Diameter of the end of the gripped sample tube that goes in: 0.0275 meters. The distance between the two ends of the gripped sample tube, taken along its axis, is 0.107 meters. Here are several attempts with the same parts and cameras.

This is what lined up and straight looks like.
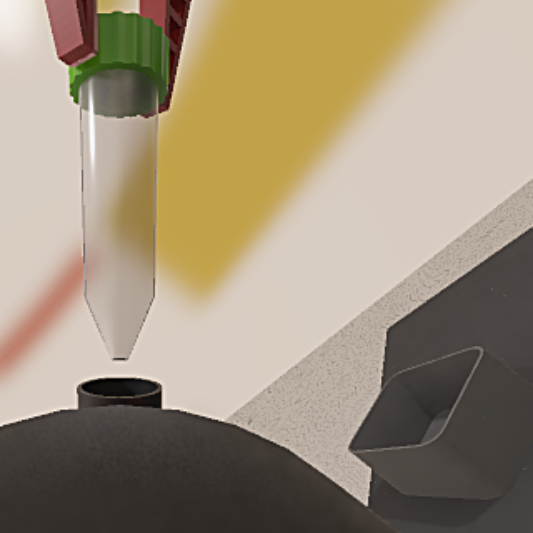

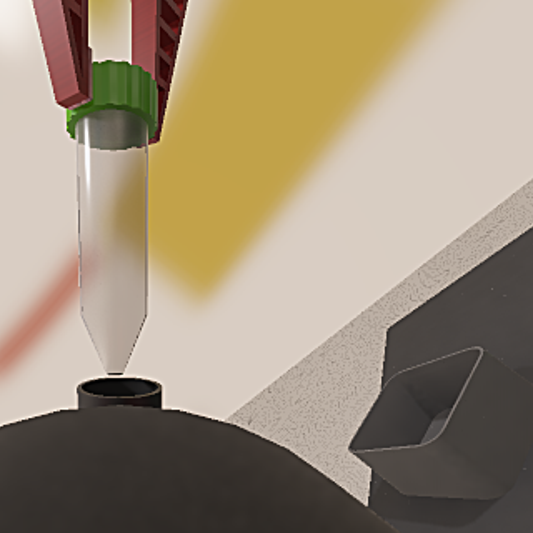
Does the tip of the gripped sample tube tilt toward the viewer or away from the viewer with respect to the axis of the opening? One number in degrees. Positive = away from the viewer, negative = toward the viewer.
-3
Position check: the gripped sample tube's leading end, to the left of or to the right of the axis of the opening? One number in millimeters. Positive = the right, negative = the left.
-2
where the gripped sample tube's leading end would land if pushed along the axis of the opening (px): (114, 383)

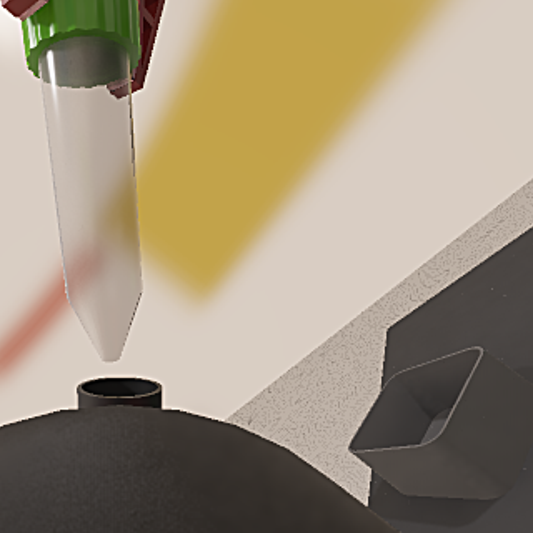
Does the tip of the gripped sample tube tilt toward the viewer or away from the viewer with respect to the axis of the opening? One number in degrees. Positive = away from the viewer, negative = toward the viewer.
7
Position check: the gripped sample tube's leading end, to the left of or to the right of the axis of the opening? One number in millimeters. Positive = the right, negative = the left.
-4
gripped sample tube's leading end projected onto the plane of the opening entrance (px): (110, 389)

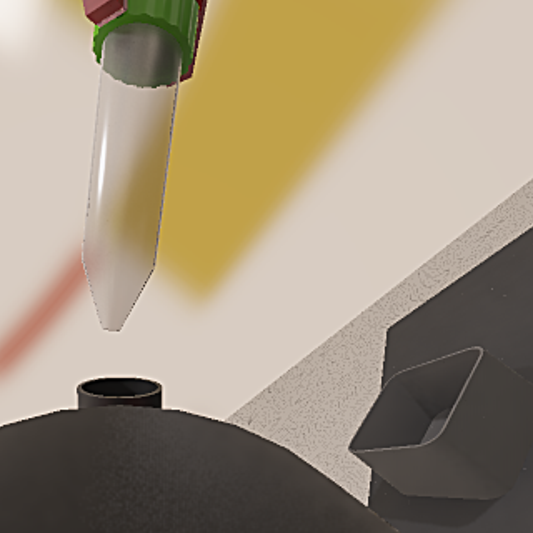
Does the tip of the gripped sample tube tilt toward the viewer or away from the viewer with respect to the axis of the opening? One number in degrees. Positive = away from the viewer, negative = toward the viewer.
-3
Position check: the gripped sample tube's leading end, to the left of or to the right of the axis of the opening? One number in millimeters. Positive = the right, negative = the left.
-3
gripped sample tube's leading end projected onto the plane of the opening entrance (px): (111, 388)

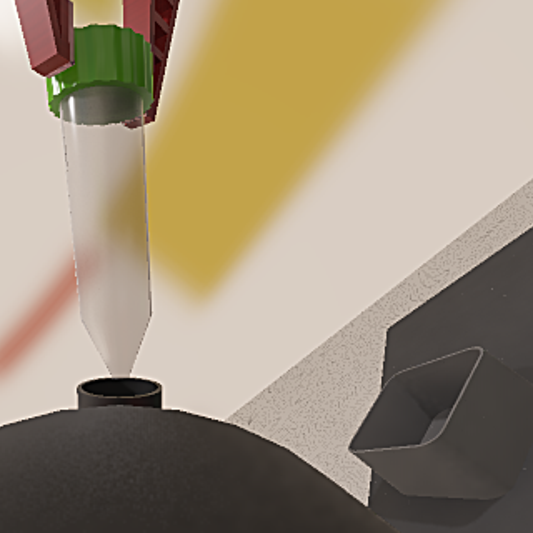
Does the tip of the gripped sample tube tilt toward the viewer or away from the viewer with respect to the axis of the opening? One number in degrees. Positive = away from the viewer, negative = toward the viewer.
5
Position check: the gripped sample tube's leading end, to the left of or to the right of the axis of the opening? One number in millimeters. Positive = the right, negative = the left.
0
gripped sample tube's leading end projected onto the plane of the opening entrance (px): (120, 386)

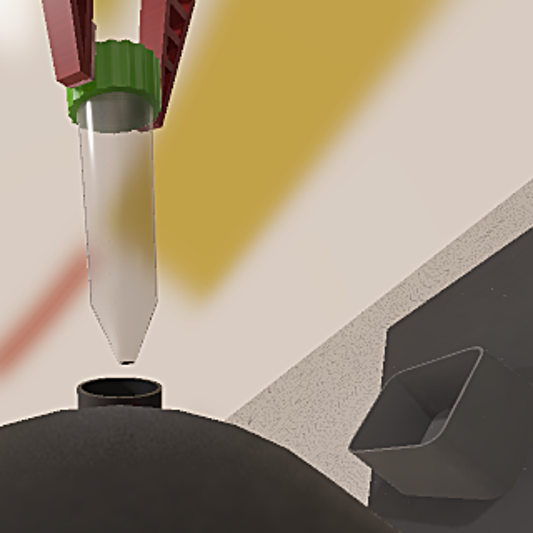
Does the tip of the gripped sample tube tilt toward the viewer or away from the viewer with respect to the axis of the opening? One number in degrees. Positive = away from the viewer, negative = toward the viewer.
0
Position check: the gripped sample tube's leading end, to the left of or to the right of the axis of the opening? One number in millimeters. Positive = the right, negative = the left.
3
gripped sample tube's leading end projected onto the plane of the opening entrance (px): (127, 382)
